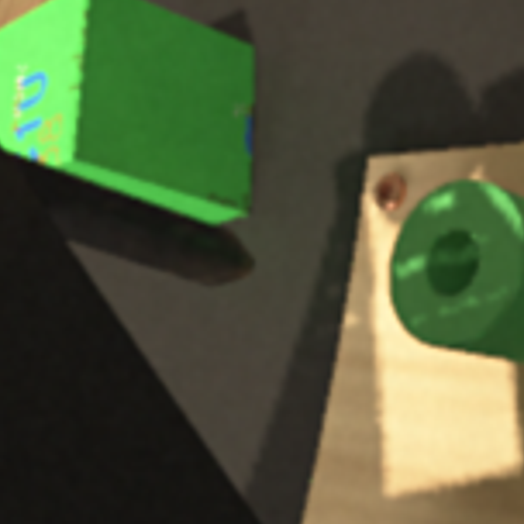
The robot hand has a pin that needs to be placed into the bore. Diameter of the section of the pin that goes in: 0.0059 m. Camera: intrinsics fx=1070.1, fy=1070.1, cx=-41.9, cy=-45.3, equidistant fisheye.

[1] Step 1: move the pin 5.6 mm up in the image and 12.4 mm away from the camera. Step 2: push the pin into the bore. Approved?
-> No. That move goes the wrong way. Swing the pin's back end 3° down in the image and 6° toward the camera, pivoting on its tip. Move the pin 5.6 mm up in the image and 12.4 mm toward the camera. Then guide it straight in.

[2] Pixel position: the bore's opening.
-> [451, 262]

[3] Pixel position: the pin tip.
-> [247, 267]

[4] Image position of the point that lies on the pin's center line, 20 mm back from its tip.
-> [75, 208]

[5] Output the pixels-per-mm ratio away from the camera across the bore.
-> 7.8

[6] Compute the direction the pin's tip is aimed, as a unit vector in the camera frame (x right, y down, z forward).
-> [0.88, 0.39, 0.27]

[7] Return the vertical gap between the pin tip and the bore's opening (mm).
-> 15.3 mm

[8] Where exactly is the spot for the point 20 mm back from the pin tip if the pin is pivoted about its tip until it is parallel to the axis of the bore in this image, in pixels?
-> [83, 222]

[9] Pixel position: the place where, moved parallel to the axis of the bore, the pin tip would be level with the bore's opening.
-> [348, 292]
